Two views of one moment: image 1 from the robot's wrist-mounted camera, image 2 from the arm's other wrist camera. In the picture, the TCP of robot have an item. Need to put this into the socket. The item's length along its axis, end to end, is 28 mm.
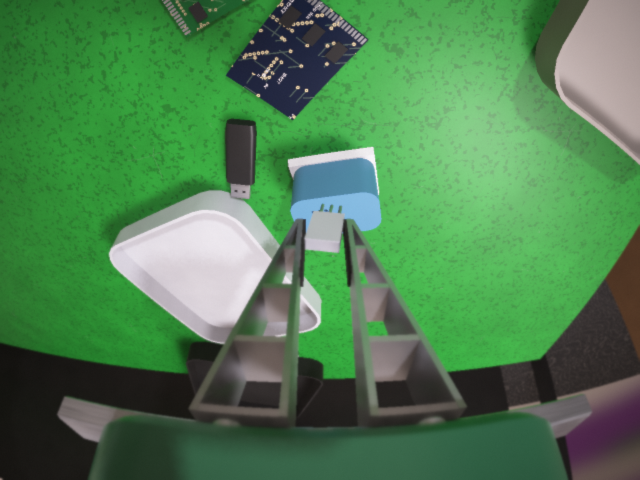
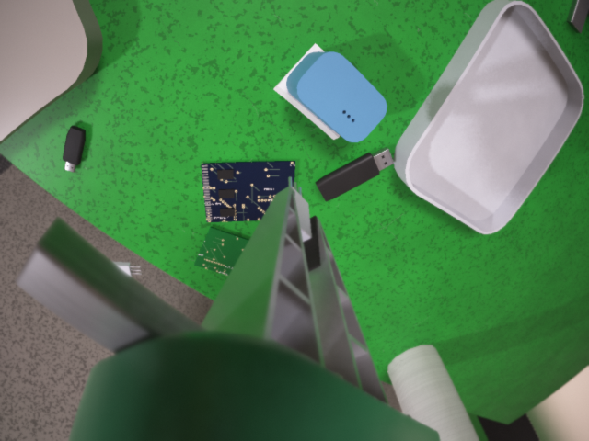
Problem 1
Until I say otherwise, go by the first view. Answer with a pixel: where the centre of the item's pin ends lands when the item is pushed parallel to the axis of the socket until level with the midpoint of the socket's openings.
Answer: (331, 151)
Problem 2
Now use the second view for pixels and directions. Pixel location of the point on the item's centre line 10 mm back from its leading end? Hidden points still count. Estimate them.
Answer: (295, 199)
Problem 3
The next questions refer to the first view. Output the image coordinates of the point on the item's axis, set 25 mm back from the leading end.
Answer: (322, 241)
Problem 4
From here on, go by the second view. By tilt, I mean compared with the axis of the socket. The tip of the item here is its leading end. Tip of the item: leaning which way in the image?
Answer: Right
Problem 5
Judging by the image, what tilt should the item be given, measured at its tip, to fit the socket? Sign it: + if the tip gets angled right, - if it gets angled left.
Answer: -10°
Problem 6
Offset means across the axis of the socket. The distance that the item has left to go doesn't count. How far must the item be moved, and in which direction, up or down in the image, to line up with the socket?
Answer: 21 mm up
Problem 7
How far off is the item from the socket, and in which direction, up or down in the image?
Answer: 21 mm down
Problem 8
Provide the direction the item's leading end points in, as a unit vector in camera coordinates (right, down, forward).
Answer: [-0.04, -0.73, 0.69]
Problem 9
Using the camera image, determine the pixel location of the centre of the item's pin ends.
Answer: (295, 183)
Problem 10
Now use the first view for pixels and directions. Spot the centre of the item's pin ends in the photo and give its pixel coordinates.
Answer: (331, 205)
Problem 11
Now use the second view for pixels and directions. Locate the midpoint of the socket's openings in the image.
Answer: (349, 116)
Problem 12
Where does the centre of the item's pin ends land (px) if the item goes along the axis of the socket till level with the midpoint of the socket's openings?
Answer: (280, 157)
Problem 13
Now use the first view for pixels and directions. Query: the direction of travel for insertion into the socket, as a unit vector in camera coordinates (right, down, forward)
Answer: [0.01, -0.79, 0.61]
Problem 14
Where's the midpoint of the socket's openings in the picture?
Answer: (319, 211)
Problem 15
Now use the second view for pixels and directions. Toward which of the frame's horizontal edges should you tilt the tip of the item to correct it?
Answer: Toward the bottom edge
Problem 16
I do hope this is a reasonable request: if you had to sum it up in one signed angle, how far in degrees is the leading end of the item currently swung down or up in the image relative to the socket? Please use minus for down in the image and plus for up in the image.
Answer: +17°
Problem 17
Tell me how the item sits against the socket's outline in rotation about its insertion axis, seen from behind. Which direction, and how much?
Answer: Clockwise, 12 degrees
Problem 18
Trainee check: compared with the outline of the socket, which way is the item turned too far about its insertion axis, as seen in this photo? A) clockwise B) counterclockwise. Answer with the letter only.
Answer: A
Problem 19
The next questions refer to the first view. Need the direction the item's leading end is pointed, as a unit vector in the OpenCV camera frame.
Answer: [0.15, -0.55, 0.82]
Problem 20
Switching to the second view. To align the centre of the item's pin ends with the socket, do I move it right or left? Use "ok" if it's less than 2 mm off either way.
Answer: Right
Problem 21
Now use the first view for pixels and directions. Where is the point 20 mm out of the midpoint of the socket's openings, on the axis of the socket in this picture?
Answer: (318, 240)
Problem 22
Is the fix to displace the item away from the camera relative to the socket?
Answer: Yes
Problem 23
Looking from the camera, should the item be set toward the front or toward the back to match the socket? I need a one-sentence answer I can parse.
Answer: It should be set toward the back.
